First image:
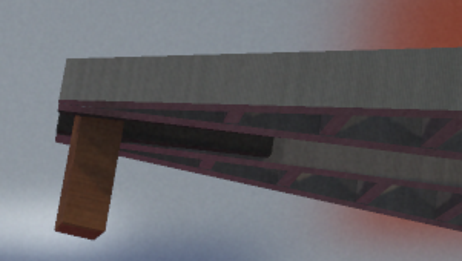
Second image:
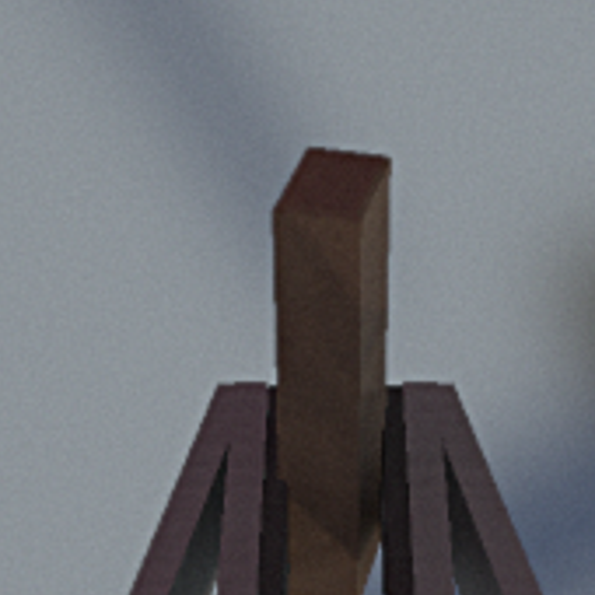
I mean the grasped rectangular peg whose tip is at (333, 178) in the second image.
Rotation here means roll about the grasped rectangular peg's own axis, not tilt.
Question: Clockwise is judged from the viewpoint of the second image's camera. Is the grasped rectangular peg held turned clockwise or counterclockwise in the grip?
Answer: Clockwise

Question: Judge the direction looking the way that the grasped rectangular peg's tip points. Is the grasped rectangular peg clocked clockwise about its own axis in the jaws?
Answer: No

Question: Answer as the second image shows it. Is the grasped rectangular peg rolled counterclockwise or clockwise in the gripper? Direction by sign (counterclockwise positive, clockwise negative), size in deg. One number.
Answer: -14

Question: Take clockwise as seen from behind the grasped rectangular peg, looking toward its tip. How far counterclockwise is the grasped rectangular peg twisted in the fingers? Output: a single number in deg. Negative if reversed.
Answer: 14
